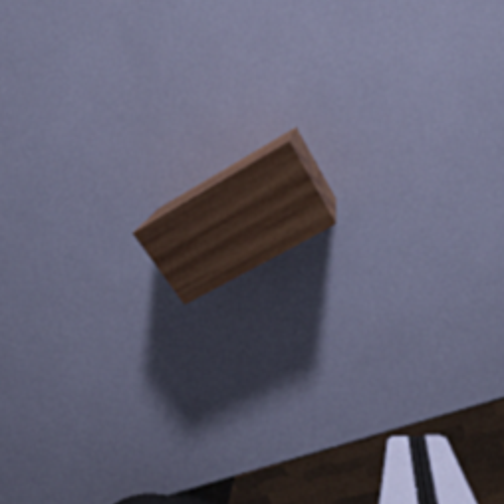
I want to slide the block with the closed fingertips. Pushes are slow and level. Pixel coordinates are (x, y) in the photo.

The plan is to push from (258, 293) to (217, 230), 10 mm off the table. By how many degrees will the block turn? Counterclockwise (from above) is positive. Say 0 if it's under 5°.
-21
